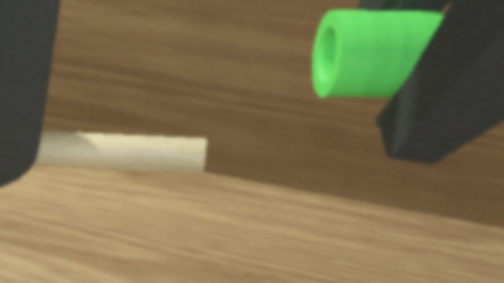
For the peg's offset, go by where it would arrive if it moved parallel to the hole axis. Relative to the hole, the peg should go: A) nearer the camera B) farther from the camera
A
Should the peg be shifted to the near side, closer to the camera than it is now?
Yes
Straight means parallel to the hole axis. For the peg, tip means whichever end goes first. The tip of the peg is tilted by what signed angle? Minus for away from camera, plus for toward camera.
+9°
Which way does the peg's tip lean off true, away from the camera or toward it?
Toward
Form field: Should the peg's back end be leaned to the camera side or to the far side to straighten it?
The back end should be leaned 9° to the camera side.
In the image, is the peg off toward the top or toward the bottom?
Bottom
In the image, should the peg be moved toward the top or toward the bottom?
Top
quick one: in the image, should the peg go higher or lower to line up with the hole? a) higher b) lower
a
